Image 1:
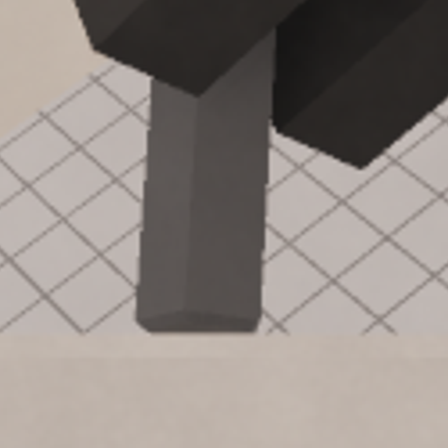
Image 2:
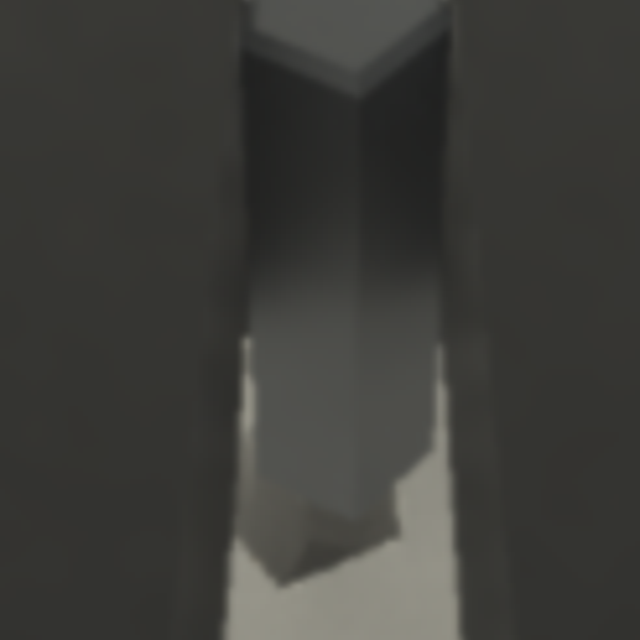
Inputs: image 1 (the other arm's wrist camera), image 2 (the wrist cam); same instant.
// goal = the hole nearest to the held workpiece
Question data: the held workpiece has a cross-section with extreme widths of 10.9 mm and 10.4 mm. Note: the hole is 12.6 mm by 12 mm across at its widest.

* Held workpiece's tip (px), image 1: (202,334)
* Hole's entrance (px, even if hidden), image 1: (186,388)
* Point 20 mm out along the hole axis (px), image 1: (187,149)
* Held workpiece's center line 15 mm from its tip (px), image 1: (212,163)
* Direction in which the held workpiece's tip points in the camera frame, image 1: [-0.05, 0.97, -0.25]
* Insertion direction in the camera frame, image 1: [0.00, 0.99, -0.15]
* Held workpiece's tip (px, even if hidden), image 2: (341,442)
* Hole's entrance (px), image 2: (310,487)
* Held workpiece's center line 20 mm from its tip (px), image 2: (341,261)
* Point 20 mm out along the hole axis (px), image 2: (268,324)
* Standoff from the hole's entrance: 4.7 mm
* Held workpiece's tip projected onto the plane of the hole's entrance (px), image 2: (349,478)
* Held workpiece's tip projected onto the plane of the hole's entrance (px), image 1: (201,391)

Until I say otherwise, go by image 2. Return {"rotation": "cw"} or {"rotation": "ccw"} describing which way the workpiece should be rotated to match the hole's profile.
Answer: {"rotation": "cw"}

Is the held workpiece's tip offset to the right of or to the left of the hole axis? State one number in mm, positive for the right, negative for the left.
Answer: 2.5

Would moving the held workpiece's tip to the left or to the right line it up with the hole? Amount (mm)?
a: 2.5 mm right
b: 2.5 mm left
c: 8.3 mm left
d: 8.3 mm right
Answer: b

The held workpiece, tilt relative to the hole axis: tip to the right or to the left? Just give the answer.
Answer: Left

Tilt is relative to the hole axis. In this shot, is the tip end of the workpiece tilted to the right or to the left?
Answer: It's tilted to the left.

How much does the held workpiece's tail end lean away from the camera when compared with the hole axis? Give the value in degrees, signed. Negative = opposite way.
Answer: 0

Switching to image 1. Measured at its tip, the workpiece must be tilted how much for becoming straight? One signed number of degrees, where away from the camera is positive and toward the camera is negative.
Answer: +6°
